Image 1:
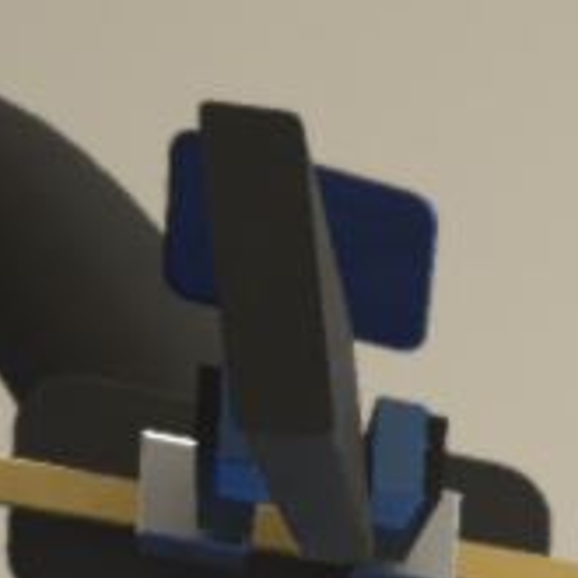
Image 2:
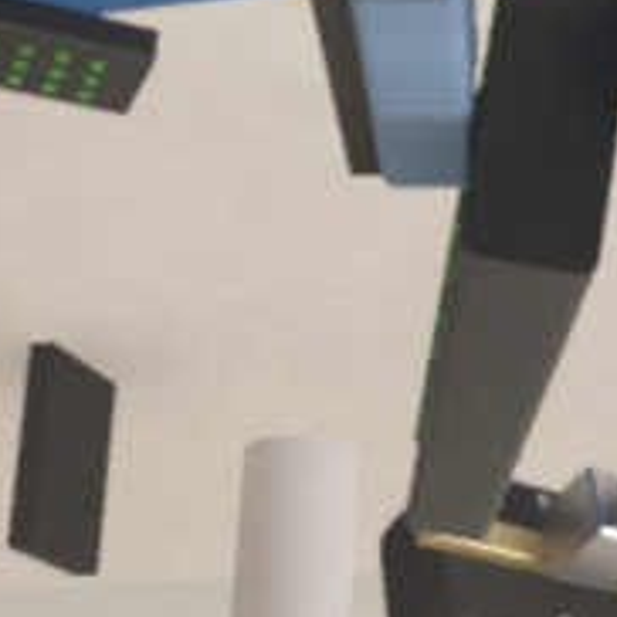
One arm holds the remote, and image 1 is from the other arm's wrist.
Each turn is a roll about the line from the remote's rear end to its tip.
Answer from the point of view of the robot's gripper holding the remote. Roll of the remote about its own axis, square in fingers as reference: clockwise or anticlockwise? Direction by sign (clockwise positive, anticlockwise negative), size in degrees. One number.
+8
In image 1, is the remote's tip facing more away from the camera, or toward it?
Toward
